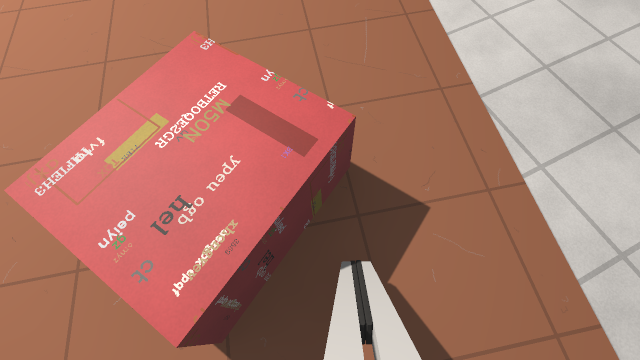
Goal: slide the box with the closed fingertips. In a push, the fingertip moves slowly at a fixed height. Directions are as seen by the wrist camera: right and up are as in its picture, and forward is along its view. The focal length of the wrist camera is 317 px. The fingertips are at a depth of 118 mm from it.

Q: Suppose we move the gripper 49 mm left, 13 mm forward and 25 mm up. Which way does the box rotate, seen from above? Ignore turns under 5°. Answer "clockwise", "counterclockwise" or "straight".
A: straight
